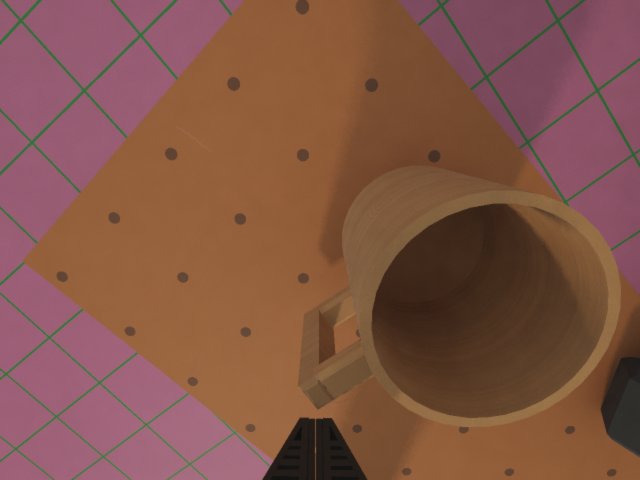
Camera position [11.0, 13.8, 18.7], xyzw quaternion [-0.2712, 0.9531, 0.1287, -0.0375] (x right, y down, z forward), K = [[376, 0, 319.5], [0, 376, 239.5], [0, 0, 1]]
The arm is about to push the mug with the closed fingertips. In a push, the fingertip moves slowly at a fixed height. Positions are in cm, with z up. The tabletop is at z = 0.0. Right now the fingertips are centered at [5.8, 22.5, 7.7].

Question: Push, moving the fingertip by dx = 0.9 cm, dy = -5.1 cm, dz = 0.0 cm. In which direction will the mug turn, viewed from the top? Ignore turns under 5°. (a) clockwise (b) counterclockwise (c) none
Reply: a
